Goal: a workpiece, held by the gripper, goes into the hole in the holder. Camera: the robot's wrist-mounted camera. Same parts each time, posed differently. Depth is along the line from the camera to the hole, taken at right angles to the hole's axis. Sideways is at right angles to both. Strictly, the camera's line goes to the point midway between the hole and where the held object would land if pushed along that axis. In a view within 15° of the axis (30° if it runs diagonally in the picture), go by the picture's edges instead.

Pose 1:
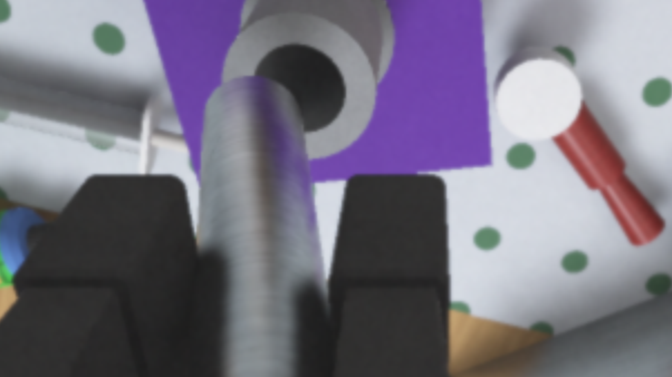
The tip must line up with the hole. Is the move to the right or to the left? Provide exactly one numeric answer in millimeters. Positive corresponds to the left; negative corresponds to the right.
-4.5

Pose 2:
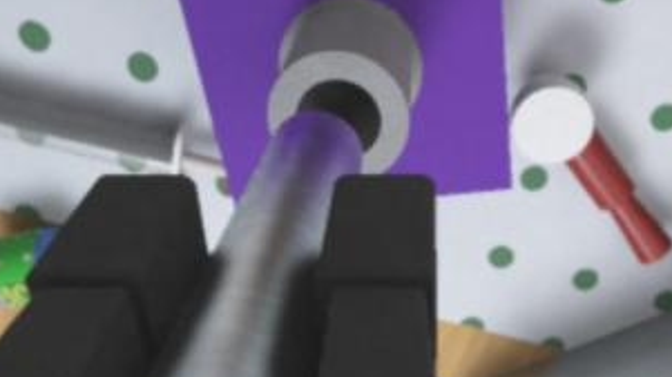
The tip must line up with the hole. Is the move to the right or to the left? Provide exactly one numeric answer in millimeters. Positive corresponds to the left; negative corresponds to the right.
-1.9
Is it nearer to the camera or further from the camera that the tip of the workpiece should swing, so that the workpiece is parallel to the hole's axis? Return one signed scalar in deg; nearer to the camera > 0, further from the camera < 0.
5

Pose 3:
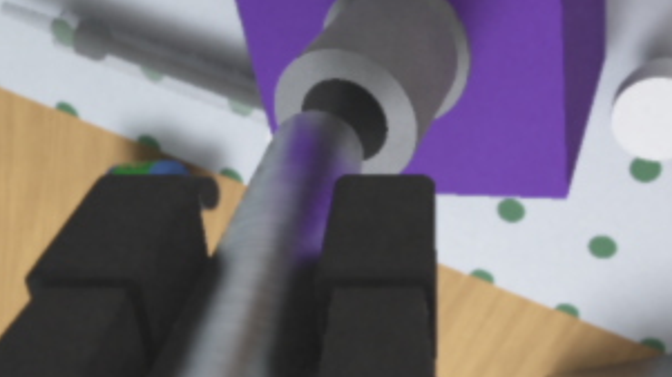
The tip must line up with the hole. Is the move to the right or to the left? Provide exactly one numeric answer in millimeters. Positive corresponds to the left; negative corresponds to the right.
-0.2
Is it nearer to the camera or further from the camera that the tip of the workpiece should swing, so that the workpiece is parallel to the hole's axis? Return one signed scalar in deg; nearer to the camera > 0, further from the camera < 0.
18

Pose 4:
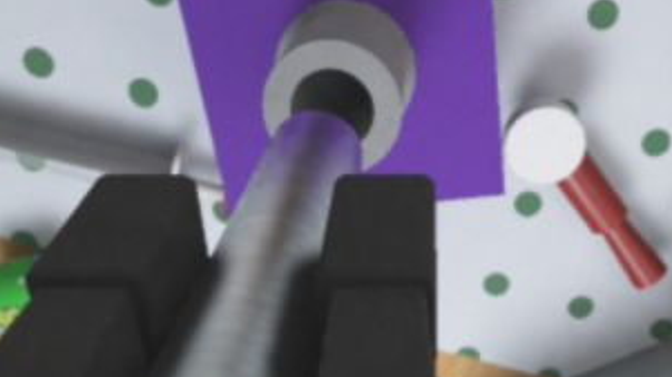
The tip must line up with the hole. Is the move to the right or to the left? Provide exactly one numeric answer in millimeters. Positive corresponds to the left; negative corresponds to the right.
0.0
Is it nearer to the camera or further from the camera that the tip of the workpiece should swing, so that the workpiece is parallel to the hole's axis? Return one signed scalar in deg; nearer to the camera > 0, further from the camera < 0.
0

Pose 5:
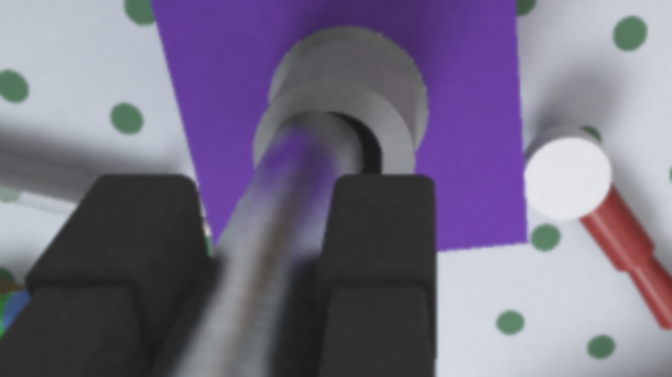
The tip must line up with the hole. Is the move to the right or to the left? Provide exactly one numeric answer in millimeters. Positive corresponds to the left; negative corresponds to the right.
-2.6
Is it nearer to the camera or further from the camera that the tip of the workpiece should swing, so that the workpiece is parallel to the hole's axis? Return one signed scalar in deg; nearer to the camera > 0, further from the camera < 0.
0

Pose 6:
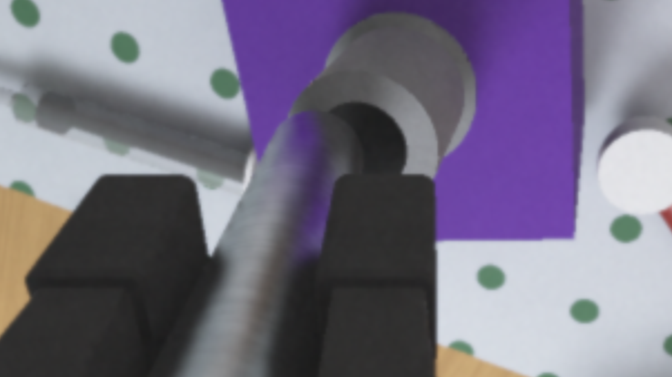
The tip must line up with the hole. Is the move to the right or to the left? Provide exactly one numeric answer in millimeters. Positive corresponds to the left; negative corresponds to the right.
-5.3
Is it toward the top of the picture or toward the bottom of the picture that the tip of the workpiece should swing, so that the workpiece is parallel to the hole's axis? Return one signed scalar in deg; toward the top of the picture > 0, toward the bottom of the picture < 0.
3

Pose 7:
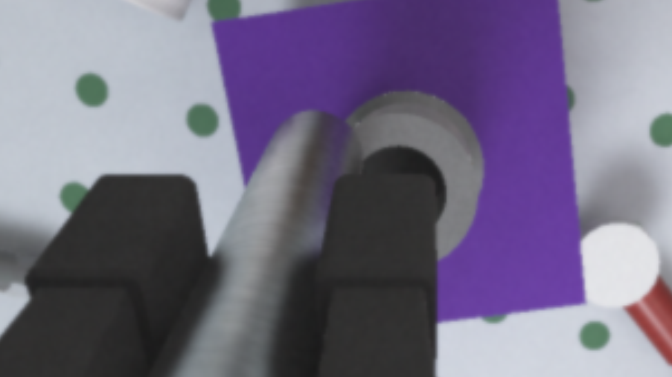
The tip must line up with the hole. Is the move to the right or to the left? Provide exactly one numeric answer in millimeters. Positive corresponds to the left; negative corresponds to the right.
-11.9
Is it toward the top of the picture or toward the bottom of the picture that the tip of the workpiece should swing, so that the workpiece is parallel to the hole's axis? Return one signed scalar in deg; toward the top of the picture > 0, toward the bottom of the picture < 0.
-13

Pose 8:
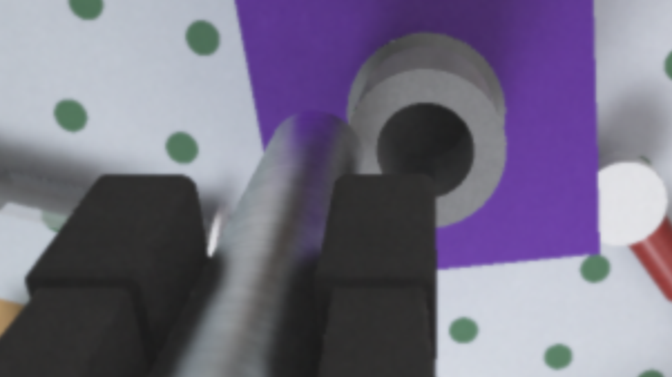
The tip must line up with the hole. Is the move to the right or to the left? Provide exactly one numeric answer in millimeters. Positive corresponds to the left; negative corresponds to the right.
-15.9
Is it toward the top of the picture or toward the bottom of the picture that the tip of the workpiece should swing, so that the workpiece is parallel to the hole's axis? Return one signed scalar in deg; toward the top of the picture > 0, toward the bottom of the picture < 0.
-5
